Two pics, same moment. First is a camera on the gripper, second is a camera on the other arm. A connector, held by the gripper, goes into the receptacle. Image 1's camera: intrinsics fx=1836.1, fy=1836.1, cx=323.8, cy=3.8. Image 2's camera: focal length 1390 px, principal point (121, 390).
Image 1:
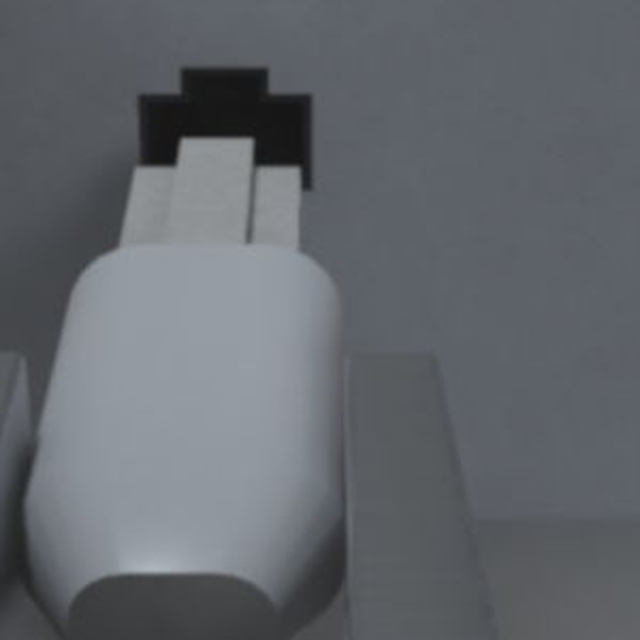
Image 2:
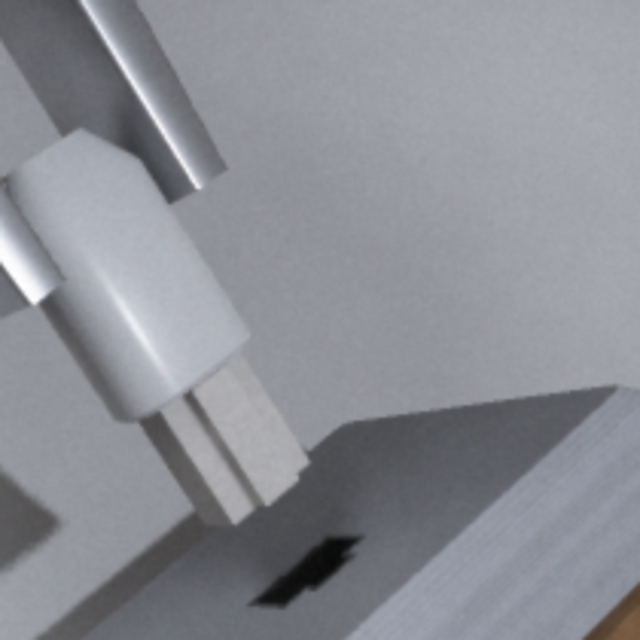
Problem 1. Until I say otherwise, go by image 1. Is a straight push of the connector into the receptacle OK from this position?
Yes. It's lined up and straight, so push it straight in.
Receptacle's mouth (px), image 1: (226, 142)
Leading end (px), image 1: (219, 206)
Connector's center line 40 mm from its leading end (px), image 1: (178, 583)
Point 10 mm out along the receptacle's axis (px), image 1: (219, 206)
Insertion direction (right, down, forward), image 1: [0.00, -0.38, 0.92]
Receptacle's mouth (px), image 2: (307, 570)
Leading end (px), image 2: (258, 495)
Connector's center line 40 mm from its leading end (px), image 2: (57, 183)
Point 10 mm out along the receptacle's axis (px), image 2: (259, 496)
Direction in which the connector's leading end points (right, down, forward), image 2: [0.54, 0.83, 0.15]
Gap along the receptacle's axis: 10 mm
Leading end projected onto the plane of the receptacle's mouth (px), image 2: (307, 570)
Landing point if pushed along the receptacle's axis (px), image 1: (226, 142)

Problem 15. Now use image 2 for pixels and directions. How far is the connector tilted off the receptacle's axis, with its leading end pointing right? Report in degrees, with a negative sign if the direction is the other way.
0

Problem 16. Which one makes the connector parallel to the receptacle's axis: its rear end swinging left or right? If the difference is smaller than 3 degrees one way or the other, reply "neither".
neither
